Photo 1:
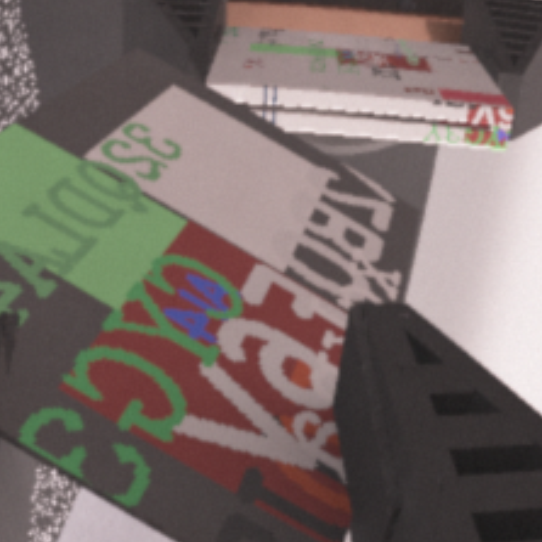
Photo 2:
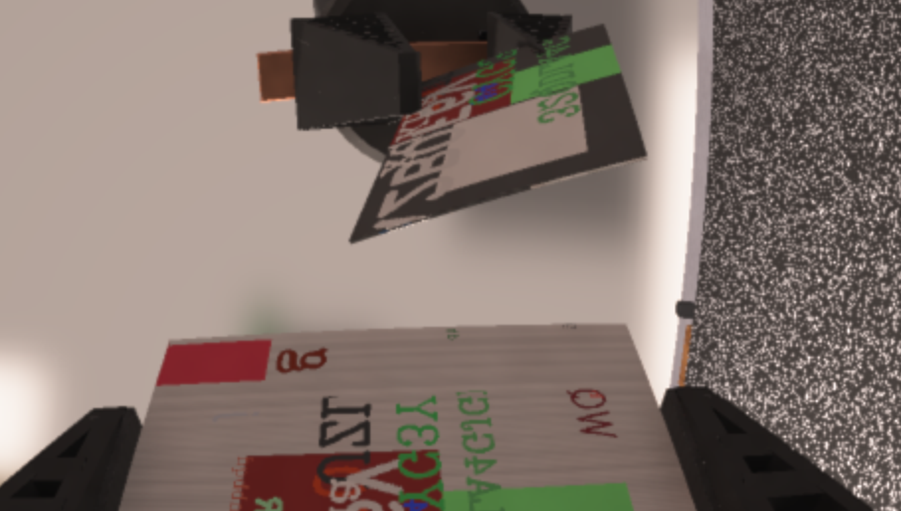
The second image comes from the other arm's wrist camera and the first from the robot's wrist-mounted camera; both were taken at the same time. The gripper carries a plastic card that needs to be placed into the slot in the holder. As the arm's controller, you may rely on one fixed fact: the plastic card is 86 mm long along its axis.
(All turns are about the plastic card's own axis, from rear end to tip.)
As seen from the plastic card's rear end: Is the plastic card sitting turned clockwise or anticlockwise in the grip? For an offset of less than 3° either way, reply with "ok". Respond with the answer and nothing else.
clockwise
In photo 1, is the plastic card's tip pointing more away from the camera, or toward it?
away
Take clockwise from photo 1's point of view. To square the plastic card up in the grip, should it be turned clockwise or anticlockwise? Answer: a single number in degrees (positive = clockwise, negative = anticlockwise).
-26
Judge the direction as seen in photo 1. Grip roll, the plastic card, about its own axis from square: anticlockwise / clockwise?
clockwise
